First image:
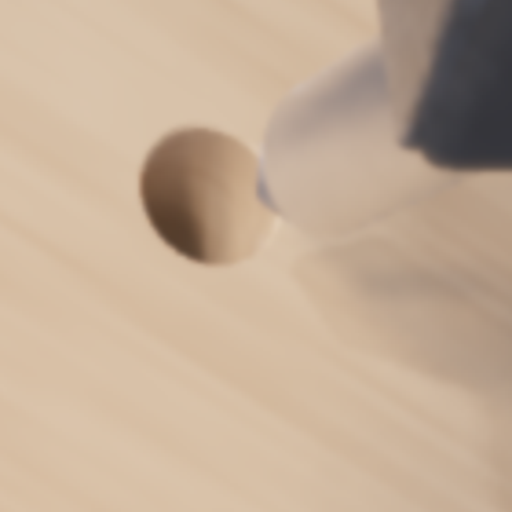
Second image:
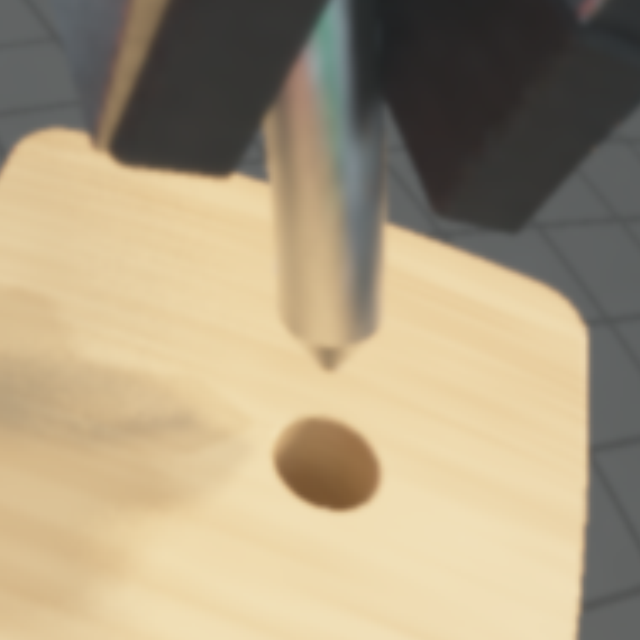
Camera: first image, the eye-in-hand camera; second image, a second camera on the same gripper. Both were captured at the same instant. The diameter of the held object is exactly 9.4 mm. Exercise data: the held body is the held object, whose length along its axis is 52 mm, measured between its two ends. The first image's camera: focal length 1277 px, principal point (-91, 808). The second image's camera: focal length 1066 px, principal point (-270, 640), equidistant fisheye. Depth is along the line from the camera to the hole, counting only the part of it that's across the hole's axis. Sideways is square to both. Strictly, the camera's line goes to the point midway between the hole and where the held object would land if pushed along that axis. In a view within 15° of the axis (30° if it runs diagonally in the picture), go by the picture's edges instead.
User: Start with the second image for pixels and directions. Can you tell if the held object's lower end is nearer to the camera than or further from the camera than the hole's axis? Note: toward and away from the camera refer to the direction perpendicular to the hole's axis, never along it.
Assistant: further

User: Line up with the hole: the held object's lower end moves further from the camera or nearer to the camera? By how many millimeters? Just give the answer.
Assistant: nearer, 3.5 mm

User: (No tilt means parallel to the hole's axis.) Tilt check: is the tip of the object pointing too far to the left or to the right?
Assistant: right

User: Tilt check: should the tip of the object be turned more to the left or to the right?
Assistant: left

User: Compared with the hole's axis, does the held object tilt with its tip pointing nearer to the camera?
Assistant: yes

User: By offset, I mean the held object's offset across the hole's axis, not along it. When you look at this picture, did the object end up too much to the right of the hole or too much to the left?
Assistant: left

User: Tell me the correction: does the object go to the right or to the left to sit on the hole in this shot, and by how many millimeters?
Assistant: To the right, 3.1 millimeters
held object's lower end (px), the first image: (269, 191)
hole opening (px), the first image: (211, 194)
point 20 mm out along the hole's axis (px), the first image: (351, 2)
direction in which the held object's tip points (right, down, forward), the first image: [-0.36, -0.11, 0.93]
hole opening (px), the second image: (326, 461)
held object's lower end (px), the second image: (329, 364)
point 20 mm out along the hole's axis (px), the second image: (389, 309)
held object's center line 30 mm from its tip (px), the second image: (318, 46)
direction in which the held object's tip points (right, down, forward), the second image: [0.36, 0.60, 0.72]
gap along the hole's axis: 8.2 mm
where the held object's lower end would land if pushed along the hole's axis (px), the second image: (307, 422)
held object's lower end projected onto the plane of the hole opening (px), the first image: (218, 254)
